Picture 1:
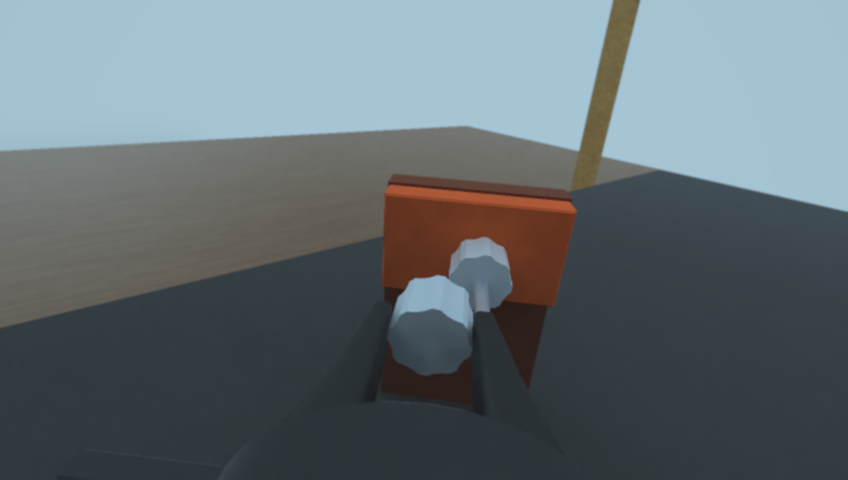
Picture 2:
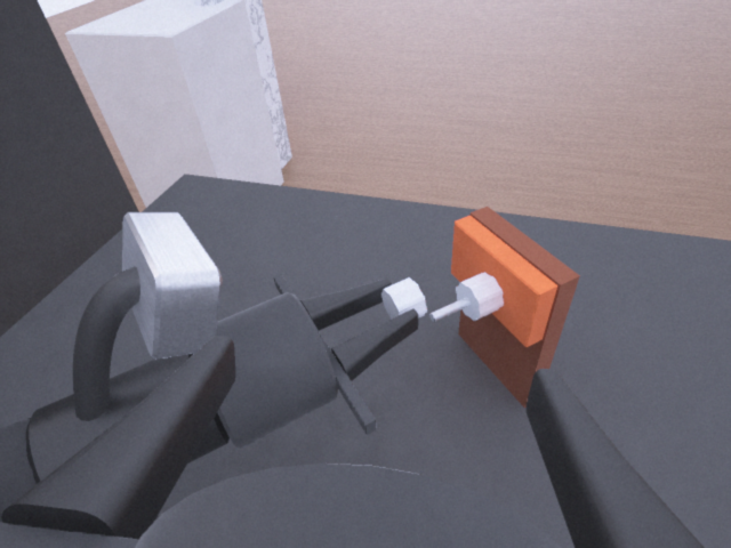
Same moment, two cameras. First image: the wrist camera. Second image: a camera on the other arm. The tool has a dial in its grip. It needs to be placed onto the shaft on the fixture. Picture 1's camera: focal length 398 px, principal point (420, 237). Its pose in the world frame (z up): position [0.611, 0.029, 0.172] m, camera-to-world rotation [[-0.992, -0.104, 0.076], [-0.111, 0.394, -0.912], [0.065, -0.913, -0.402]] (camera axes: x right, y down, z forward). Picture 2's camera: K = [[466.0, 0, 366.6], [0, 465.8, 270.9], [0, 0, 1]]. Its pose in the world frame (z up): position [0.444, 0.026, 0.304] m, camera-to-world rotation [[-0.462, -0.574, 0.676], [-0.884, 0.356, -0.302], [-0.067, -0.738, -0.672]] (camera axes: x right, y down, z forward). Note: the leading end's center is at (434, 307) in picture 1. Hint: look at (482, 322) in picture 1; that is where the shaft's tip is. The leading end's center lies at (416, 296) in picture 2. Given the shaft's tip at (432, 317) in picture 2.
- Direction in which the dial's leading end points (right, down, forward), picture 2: [0.89, -0.38, 0.26]
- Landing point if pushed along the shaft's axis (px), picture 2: (417, 296)
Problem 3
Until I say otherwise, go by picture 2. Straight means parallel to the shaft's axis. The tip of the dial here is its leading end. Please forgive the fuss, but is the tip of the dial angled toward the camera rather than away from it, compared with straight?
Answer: Yes
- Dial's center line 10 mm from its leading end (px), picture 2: (402, 303)
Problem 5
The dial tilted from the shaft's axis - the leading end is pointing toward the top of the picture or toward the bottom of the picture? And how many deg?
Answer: 1 degree up
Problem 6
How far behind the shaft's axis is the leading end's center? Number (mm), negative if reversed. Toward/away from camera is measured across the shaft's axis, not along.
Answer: 6.4
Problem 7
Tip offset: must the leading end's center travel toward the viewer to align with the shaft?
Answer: Yes
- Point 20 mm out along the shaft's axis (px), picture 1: (484, 364)
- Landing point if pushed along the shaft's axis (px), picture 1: (435, 305)
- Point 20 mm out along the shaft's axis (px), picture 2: (403, 331)
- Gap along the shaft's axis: 0.7 mm
